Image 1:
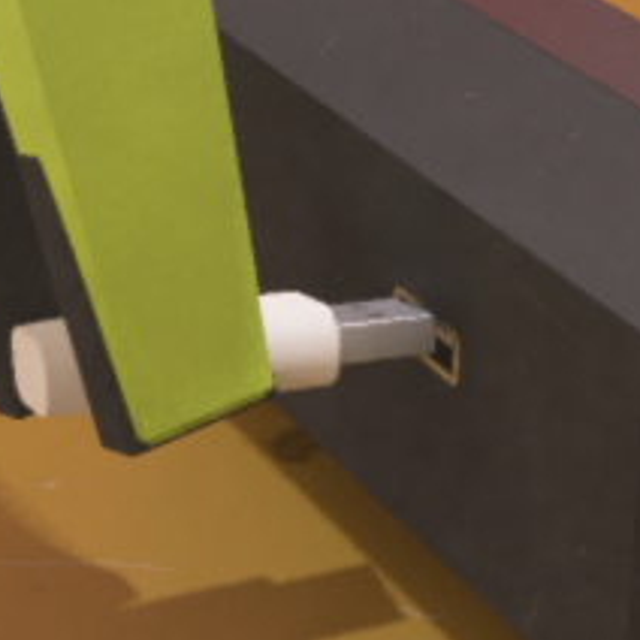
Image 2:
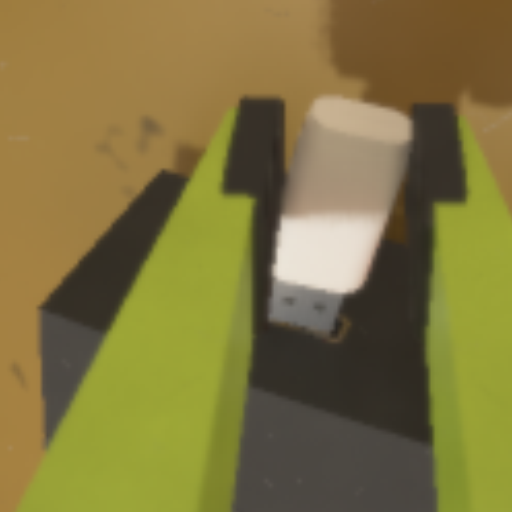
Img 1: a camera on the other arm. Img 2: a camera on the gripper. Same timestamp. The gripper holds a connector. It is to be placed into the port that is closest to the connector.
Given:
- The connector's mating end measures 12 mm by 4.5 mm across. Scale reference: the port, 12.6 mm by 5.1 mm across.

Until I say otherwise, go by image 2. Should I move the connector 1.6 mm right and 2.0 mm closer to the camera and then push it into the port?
No. That move goes the wrong way. Swing the connector's rear end 7.0 degrees left and 5.8 degrees farther from the camera, pivoting on its tip. Twist it 16.9 degrees clockwise, as seen from its rear end. Shift the connector 1.6 mm right and 2.0 mm farther from the camera. Then slide it straight in.
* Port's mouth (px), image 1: (425, 335)
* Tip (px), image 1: (414, 325)
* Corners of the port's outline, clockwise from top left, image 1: (398, 293), (454, 338), (453, 377), (398, 331)
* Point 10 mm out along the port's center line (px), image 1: (349, 355)
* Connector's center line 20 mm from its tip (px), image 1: (247, 345)
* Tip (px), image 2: (297, 316)
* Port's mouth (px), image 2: (306, 319)
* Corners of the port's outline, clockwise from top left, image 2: (278, 299), (345, 321), (336, 339), (268, 316)
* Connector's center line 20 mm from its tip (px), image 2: (324, 234)
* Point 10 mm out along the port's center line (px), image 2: (313, 275)
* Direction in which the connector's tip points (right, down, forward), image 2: [-0.27, 0.79, 0.54]
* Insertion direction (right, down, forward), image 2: [-0.16, 0.87, 0.47]
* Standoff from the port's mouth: 2.1 mm
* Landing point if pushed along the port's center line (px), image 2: (296, 325)
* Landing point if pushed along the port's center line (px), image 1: (430, 321)
